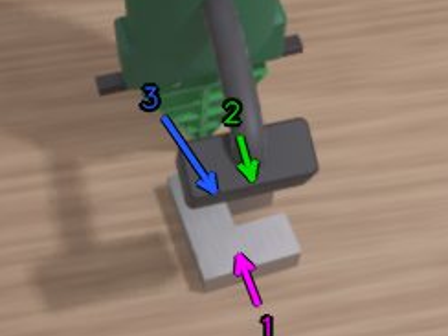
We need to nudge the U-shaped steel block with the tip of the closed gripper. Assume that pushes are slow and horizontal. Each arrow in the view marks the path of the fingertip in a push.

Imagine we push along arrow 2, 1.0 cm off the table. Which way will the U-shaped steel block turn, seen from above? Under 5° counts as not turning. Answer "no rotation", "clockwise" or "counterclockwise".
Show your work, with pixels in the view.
The push goes from (240, 137) to (251, 178).
In the view, it goes mostly down.
The center of mass is at (229, 222).
The push's line passes right of the center of mass.
Pushing down, right of the center of mass, turns it clockwise.
Answer: clockwise
